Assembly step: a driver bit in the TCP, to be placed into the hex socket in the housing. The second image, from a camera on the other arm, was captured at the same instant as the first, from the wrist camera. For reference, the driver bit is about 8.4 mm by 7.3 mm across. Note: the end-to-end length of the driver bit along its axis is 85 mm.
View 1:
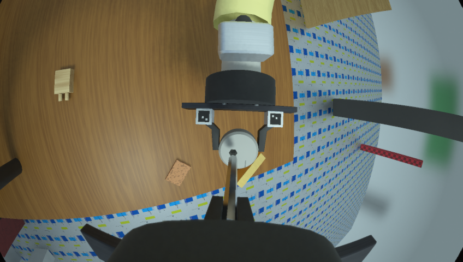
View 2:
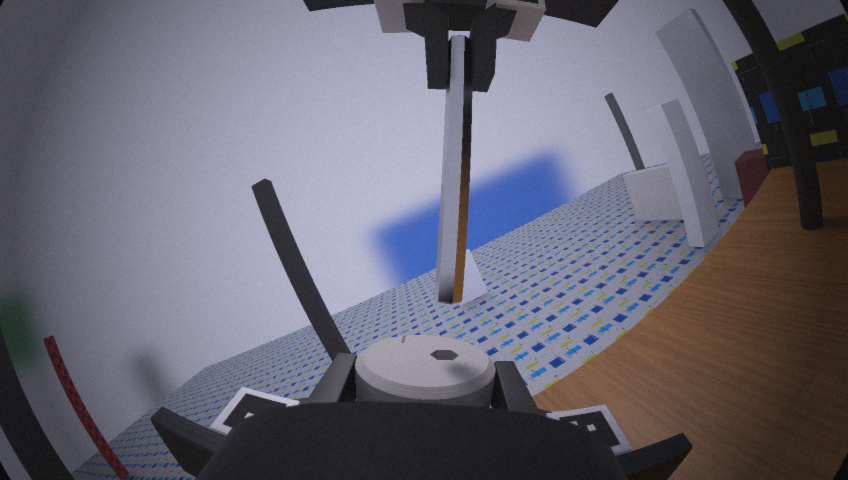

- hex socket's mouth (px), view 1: [233, 152]
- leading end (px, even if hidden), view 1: [233, 158]
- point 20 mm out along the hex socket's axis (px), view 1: [232, 160]
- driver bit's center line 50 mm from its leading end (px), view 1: [231, 187]
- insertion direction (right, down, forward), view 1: [0.02, -0.23, 0.97]
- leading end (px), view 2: [447, 301]
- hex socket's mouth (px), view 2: [444, 354]
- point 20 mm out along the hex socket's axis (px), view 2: [448, 293]
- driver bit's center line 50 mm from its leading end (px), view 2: [457, 133]
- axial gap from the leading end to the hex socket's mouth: 17.9 mm
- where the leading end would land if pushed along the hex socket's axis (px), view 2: [444, 356]
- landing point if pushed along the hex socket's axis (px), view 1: [233, 151]

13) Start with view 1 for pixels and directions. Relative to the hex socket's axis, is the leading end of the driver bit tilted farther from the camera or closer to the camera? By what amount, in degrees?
0°

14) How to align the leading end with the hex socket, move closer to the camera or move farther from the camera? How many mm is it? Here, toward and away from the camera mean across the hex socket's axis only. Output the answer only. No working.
farther, 1.3 mm

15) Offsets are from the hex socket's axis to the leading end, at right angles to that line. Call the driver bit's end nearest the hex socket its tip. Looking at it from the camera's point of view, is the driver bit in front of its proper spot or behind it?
front

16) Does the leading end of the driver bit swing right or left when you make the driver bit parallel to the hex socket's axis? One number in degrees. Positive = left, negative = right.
+1

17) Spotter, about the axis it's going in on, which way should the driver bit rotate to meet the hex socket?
Counterclockwise
